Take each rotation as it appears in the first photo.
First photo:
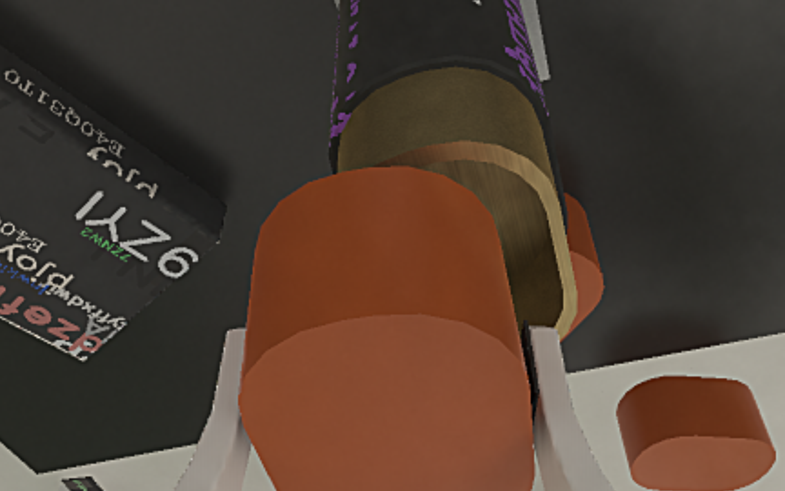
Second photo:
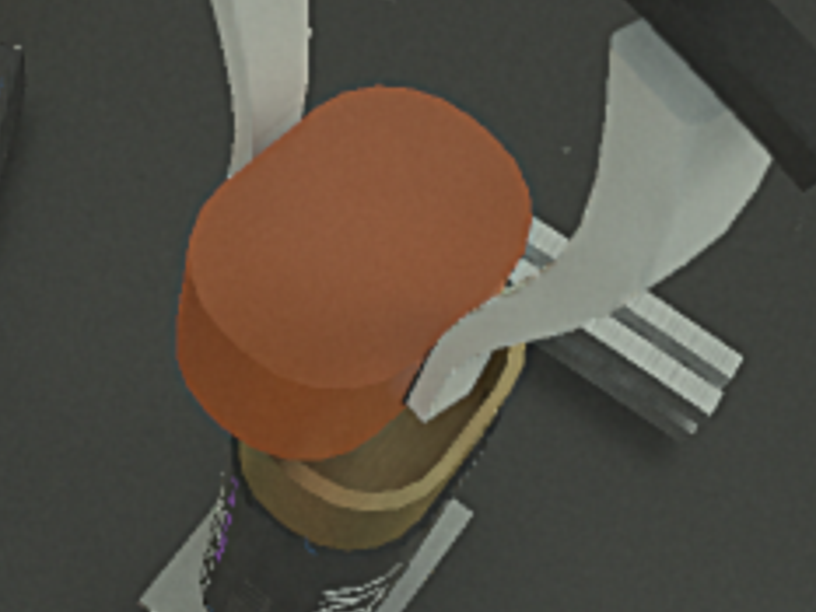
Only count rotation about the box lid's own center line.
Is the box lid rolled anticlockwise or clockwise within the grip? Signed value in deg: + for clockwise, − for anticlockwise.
-9.2
